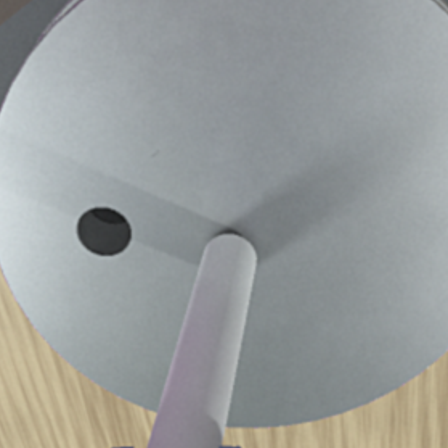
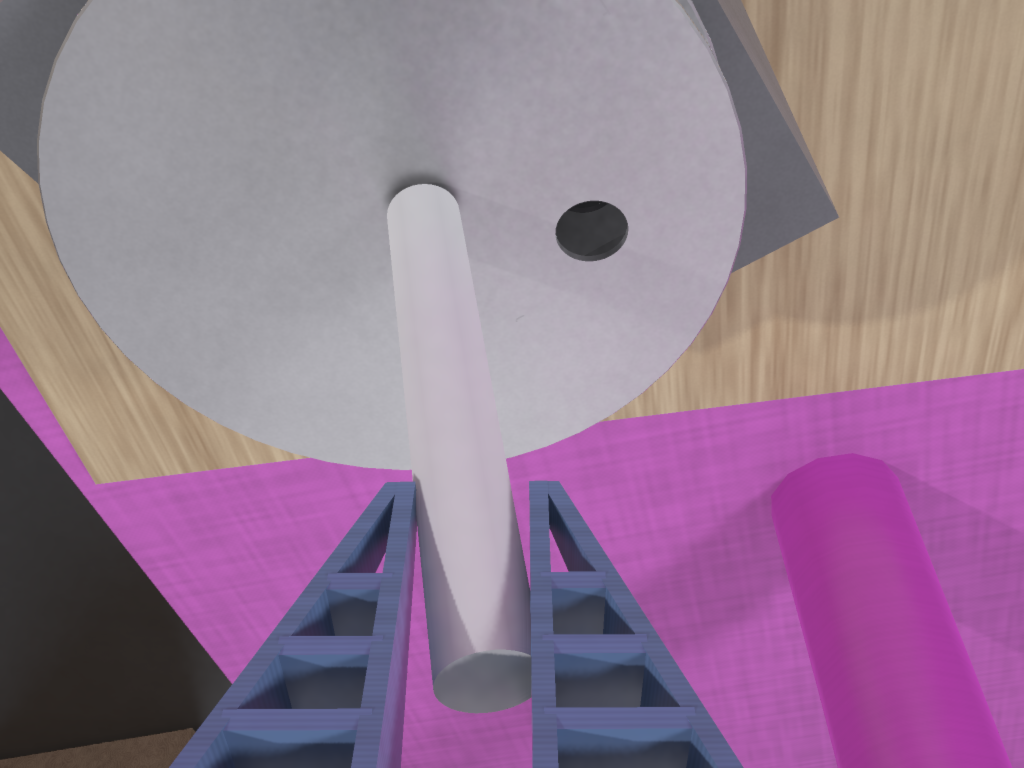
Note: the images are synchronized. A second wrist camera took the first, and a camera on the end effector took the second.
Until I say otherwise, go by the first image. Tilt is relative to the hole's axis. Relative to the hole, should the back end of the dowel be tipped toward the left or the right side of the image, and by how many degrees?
Toward the right side, 6 degrees

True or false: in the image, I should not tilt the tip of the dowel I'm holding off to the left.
False

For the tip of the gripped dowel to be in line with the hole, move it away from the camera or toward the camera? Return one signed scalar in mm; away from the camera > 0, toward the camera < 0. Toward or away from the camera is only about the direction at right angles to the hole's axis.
-0.4
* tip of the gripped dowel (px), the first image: (229, 258)
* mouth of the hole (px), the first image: (104, 232)
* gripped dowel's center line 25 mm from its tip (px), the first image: (214, 323)
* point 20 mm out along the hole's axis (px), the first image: (90, 281)
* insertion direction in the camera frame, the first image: [0.04, -0.63, 0.78]
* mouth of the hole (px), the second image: (591, 231)
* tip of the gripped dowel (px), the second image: (423, 215)
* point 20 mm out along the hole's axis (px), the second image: (603, 307)
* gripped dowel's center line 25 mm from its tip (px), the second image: (437, 313)
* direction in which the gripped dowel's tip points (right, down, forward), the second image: [-0.14, -0.67, 0.73]
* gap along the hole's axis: 1.7 mm
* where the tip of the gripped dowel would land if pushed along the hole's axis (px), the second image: (423, 209)
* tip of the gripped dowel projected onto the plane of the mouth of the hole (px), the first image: (230, 254)
